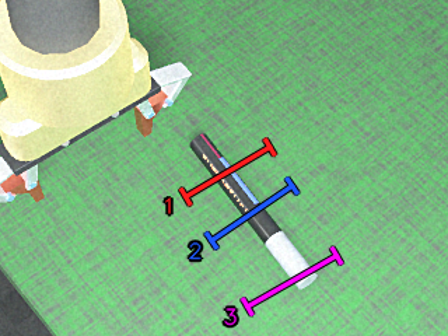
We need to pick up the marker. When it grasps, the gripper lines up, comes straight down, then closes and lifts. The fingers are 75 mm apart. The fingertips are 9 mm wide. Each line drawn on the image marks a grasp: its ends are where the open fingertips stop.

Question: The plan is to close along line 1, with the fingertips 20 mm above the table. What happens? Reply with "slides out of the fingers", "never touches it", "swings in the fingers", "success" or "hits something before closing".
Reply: never touches it
